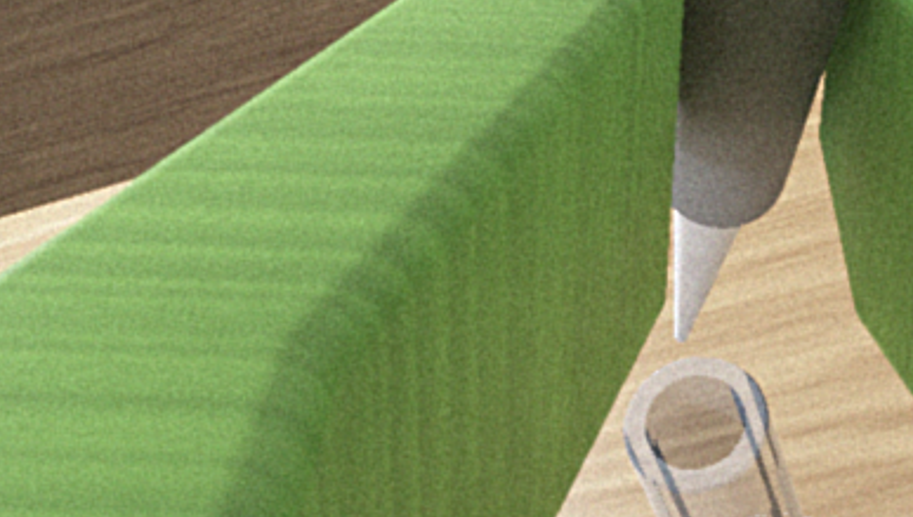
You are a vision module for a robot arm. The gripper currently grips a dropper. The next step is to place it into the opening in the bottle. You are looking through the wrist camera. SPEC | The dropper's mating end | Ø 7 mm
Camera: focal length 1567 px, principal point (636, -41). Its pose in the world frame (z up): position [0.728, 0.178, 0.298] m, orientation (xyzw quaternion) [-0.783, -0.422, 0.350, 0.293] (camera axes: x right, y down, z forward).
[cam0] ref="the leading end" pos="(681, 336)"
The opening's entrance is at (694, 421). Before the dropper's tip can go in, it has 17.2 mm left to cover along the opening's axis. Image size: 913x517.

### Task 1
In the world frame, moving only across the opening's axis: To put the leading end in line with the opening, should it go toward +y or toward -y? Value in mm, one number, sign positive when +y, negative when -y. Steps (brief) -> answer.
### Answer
Move to the right ≈ -2.1 mm, along [0.15, 0.99, -0.05]
Move away from the viewer ≈ -0.1 mm, along [-0.98, 0.16, 0.14]
y: -2.1 × 0.99 + -0.1 × 0.16 = -2.1 mm
Answer: -2.1
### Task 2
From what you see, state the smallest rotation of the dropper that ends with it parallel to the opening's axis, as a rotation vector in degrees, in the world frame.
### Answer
[4, -22, 0]
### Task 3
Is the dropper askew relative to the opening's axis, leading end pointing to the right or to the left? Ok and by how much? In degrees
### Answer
left, 8 degrees
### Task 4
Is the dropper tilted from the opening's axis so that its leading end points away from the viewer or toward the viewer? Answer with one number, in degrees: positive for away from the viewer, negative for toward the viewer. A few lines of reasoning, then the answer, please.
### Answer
Leading end at (681, 336)
50 mm back along its center line: (715, 183)
If it were straight, that would be at (566, 31)
The difference has a component of 164.3 px toward the viewer
At about 9.0 px/mm, that's 164.3 / 9.0 = 18.3 mm
Its rear end leans asin(18.3 / 50) = 21° that way, so its leading end points away from the viewer
Answer: 21
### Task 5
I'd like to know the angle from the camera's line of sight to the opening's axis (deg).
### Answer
30 degrees
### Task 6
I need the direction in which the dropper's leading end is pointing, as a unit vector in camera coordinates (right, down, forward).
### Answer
[-0.03, 0.46, 0.89]
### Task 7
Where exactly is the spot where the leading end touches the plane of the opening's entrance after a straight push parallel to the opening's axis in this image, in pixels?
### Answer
(711, 414)
